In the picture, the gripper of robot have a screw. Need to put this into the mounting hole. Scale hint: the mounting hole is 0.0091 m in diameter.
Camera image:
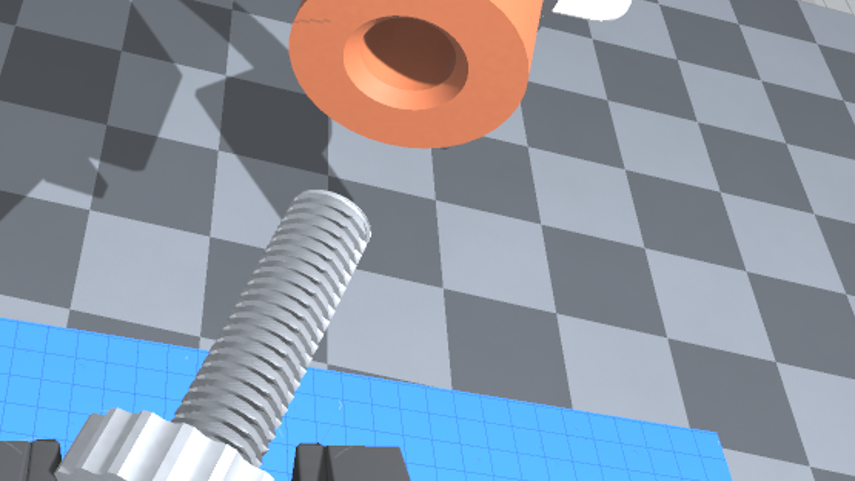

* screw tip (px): (331, 218)
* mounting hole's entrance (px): (404, 64)
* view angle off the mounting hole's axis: 43°
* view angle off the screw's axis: 52°
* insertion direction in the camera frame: [0.32, -0.73, 0.60]
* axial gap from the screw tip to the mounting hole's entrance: 15 mm
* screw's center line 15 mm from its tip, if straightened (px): (289, 354)
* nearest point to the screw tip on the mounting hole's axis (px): (371, 181)
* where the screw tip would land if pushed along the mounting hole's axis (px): (366, 104)
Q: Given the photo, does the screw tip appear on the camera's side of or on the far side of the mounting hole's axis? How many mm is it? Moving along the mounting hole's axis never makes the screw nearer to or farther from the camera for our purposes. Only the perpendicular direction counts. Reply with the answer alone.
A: 6 mm to the far side
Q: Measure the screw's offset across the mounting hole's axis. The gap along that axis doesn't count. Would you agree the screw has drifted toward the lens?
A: No
